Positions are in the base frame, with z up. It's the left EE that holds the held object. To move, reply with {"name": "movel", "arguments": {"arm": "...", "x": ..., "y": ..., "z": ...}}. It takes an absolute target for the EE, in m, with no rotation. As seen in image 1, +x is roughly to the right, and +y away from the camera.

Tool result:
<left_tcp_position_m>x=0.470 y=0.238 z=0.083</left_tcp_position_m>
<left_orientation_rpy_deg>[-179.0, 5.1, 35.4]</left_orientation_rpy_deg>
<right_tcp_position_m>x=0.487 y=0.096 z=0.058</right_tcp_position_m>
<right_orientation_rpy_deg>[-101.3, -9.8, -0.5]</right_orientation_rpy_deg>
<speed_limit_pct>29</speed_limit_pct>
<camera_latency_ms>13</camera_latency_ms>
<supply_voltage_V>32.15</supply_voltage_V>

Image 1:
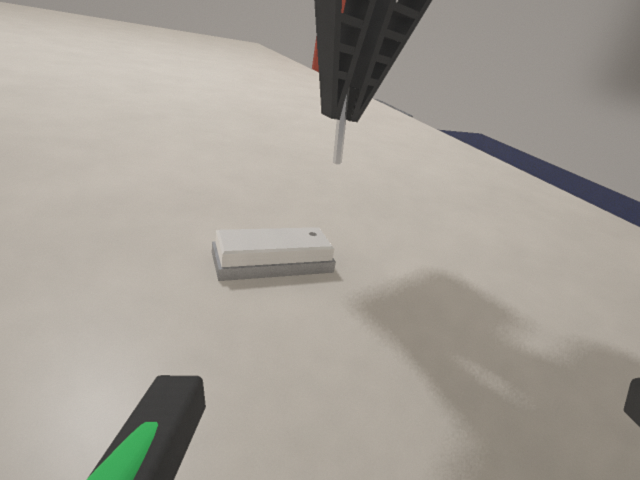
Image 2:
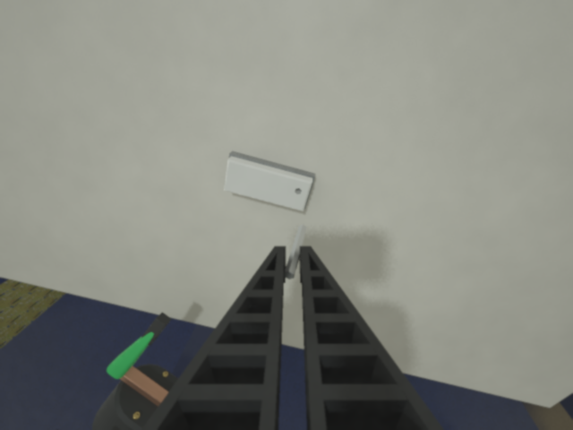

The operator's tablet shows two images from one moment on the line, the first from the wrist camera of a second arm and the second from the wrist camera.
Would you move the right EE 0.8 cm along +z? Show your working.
Now at x=0.487 y=0.096 z=0.058
Move by x=0.000 y=0.000 z=0.008
x: 0.487 + 0.000 = 0.487
y: 0.096 + 0.000 = 0.096
z: 0.058 + 0.008 = 0.066
Final answer: {"name": "movel", "arguments": {"arm": "right", "x": 0.487, "y": 0.096, "z": 0.066}}
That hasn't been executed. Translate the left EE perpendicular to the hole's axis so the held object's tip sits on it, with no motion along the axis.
{"name": "movel", "arguments": {"arm": "left", "x": 0.464, "y": 0.237, "z": 0.083}}
